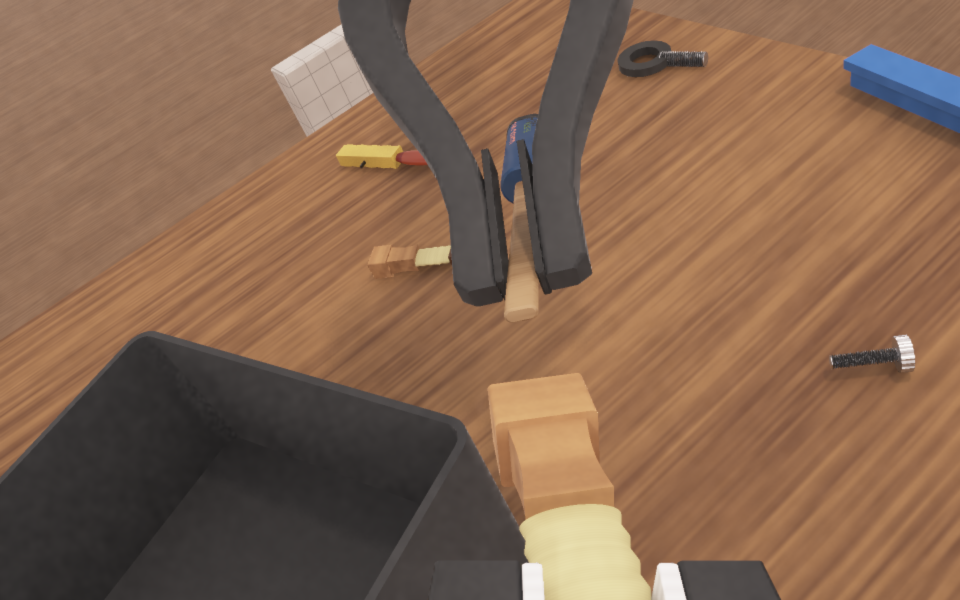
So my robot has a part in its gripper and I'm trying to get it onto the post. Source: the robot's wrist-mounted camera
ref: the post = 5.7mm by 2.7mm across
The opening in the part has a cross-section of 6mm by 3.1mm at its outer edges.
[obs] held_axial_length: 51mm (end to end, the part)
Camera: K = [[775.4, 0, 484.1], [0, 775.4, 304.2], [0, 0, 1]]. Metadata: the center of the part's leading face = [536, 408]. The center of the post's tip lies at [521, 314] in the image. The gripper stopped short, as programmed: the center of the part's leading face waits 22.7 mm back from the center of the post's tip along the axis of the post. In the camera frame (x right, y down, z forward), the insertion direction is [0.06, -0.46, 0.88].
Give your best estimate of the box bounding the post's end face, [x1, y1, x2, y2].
[506, 308, 535, 321]
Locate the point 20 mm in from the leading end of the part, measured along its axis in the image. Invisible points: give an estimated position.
[565, 504]
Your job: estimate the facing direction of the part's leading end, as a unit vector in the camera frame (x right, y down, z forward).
[-0.10, -0.42, 0.90]
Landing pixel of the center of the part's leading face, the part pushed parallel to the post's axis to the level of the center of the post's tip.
[537, 327]
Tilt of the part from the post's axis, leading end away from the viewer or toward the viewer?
Away
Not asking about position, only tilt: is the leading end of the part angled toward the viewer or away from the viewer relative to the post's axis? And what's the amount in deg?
2.4° away
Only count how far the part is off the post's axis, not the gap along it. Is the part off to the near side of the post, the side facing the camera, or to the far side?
far
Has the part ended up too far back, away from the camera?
Yes
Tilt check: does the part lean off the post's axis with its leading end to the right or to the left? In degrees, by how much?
9.5° left
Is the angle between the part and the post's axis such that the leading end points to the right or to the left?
Left
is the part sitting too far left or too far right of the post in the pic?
too far right
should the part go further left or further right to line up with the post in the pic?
further left
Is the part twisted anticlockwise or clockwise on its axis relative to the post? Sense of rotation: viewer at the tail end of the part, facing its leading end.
Clockwise
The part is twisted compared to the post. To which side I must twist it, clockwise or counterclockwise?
Counterclockwise
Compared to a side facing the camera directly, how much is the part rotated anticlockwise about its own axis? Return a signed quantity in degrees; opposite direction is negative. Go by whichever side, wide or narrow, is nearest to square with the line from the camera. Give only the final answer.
-10.4
